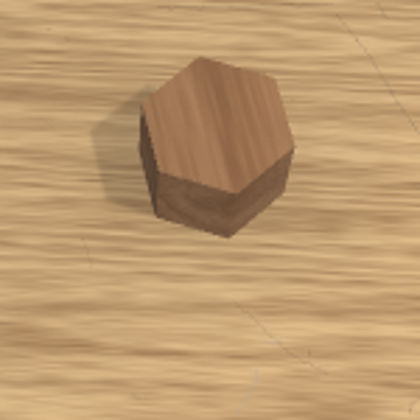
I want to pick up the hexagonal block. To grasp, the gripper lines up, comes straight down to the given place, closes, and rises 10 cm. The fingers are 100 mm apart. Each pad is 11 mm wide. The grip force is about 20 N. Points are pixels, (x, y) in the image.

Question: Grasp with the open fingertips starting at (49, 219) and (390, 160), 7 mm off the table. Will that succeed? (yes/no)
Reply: yes
